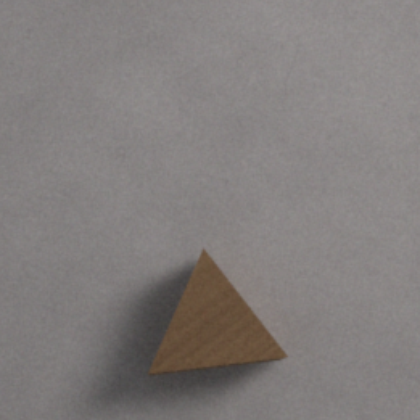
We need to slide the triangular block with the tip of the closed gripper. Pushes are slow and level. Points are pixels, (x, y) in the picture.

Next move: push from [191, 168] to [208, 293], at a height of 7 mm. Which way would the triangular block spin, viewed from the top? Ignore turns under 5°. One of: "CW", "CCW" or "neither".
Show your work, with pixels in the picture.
In the picture, it goes mostly down.
The center of mass is at [211, 327].
The push's line passes through the center of mass.
Pushing down, through the center of mass, slides it with almost no turn.
Answer: neither
